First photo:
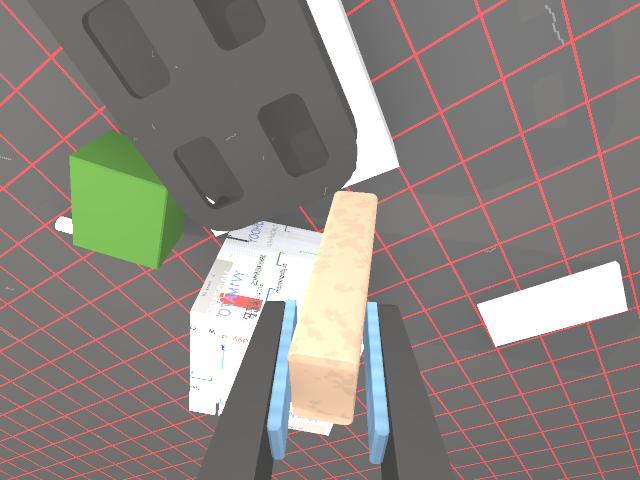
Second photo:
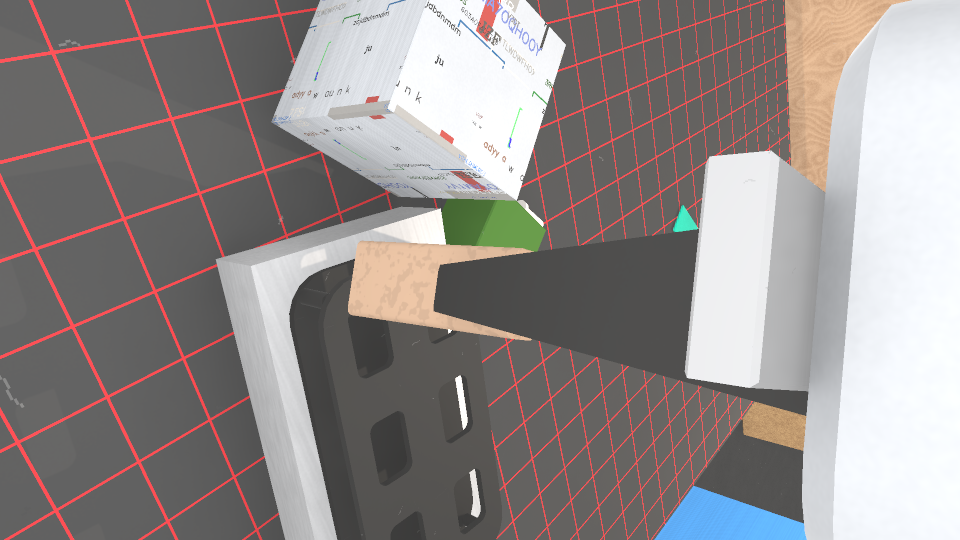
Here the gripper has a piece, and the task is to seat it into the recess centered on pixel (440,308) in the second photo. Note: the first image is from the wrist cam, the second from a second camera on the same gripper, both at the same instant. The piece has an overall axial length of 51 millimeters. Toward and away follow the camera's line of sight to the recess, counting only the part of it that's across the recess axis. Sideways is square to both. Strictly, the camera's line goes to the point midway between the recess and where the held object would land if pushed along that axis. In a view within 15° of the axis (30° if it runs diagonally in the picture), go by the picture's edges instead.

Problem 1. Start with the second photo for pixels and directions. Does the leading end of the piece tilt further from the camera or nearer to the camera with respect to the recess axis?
nearer
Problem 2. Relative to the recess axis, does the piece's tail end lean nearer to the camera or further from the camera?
further
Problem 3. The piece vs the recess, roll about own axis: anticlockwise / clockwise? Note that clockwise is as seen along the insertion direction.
clockwise
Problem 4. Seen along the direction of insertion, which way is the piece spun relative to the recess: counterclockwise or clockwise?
It's spun clockwise.
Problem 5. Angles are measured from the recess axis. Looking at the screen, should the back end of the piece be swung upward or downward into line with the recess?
downward
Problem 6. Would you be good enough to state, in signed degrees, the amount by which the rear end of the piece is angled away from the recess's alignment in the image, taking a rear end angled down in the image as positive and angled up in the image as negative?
-3°
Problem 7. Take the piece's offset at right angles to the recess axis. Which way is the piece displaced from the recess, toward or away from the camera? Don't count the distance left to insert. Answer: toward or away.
toward
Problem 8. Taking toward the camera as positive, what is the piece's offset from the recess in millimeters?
45 mm
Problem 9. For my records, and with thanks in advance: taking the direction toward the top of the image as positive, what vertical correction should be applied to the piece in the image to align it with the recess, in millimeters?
-4 mm
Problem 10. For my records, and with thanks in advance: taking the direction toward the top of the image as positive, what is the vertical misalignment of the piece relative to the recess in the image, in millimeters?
+4 mm
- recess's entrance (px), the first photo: (209,175)
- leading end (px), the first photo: (354,223)
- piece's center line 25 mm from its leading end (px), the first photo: (342,286)
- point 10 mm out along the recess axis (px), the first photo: (198,189)
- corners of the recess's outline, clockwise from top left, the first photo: (169,151), (207,132), (247,197), (211,212)
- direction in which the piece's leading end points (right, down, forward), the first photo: [0.18, -0.60, 0.78]
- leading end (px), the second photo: (367,279)
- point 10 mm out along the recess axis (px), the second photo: (461,312)
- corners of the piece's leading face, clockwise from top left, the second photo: (357,239), (387,246), (377,318), (346,314)
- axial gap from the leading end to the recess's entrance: 16 mm
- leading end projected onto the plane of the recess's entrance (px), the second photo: (333,273)
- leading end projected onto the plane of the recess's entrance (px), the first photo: (354,195)
